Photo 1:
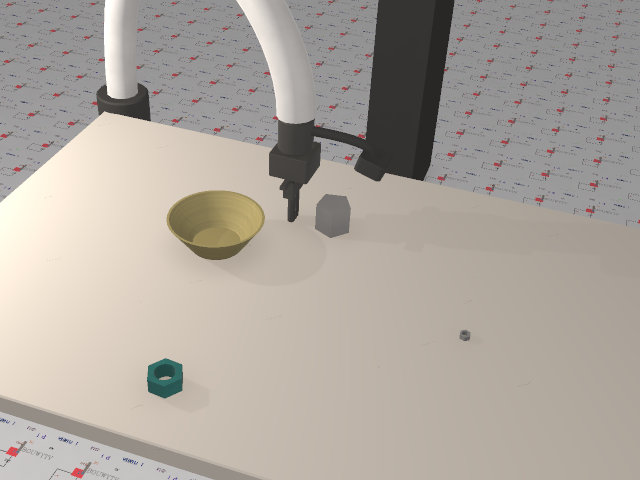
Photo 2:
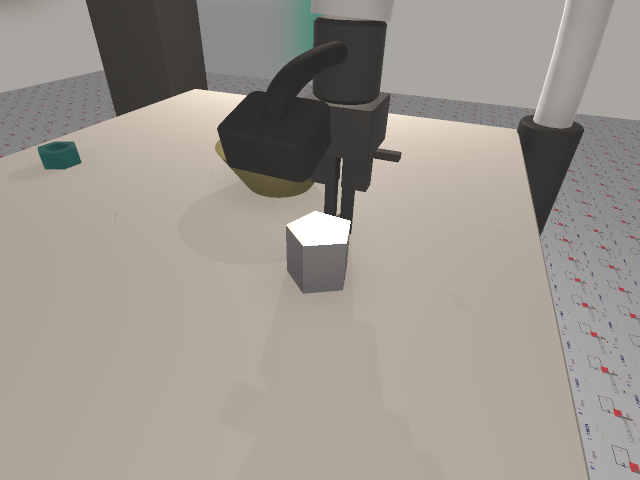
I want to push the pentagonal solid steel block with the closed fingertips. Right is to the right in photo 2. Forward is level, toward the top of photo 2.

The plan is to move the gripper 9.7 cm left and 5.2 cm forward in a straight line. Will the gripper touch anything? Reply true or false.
true
